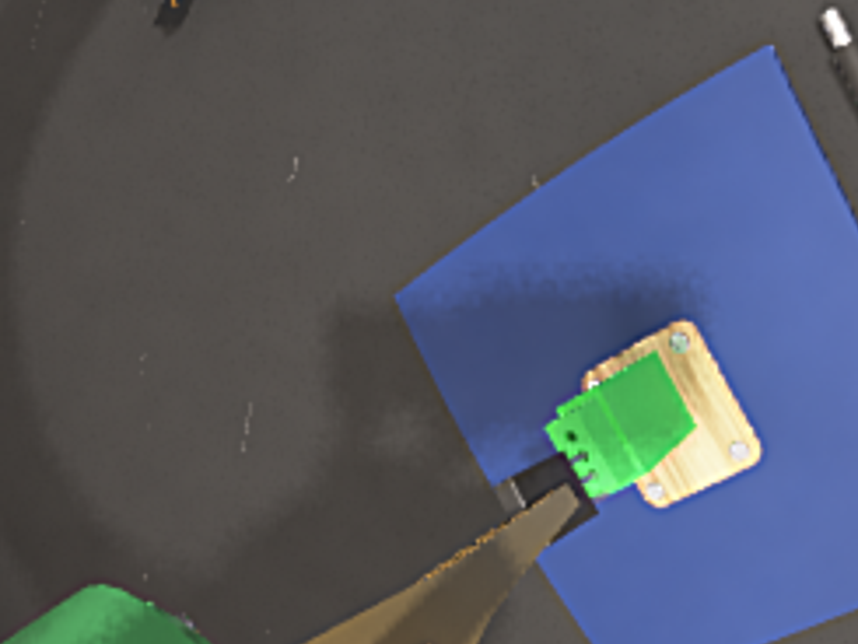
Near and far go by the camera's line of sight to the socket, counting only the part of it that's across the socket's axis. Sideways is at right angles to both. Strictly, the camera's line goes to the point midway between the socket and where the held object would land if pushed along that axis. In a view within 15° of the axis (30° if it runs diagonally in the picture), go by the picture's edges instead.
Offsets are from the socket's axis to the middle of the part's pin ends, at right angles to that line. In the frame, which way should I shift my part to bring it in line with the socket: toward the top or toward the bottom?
top
